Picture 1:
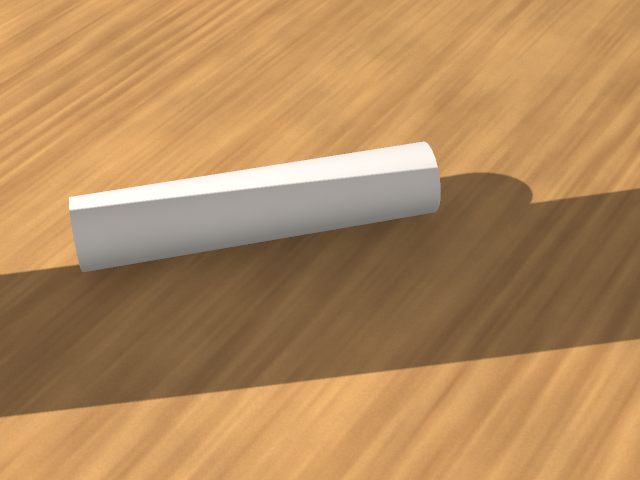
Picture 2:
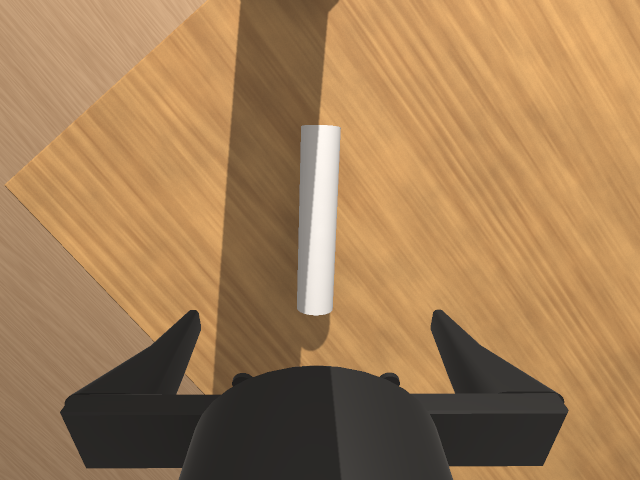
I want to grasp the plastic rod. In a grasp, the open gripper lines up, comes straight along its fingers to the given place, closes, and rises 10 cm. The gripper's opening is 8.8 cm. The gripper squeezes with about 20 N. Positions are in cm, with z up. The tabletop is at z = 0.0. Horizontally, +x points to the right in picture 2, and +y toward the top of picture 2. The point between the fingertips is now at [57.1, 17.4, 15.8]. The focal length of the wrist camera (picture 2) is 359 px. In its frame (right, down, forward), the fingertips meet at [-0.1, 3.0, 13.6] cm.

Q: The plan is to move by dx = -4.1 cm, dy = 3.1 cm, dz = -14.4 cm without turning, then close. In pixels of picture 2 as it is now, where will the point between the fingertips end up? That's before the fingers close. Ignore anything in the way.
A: [261, 201]

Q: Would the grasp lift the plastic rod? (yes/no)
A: no

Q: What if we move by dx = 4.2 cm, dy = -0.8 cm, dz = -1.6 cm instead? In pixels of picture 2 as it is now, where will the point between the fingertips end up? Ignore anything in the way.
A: [413, 321]

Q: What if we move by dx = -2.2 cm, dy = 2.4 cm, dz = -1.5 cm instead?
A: [261, 248]

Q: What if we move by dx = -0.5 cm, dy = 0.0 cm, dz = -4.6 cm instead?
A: [305, 281]

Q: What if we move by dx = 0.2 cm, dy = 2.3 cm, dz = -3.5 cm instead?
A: [320, 240]

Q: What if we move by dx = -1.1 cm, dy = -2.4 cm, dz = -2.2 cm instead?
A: [292, 349]

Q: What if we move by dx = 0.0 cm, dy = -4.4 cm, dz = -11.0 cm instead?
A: [316, 312]

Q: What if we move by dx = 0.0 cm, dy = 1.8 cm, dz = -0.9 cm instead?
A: [316, 267]

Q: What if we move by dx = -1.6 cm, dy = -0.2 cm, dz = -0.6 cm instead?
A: [275, 317]
